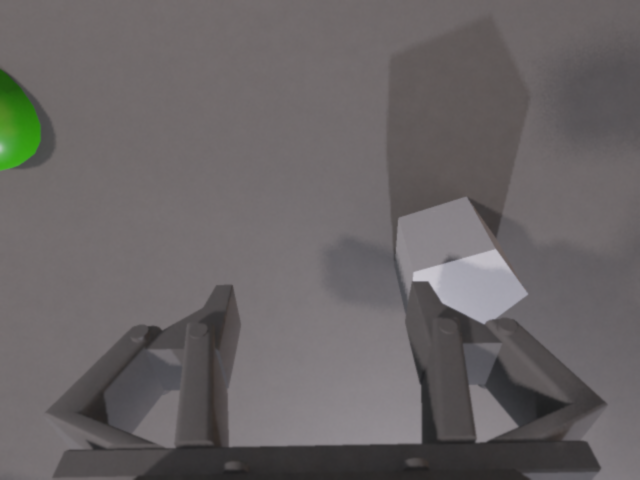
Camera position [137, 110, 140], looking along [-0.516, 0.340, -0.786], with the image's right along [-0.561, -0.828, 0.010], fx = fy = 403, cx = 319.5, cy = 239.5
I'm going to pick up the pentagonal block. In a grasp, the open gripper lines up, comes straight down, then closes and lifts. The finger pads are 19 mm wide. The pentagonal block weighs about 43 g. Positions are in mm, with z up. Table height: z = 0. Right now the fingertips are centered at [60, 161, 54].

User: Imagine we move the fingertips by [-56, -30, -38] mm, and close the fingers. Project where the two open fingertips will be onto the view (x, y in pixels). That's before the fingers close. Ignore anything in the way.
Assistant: [388, 286] and [511, 283]

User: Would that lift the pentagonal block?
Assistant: Yes

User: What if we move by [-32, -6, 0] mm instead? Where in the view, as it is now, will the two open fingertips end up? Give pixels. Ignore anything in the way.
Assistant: [313, 351] and [466, 348]

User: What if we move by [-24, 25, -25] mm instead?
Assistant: [238, 318] and [367, 316]

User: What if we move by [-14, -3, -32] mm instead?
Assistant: [280, 261] and [416, 259]
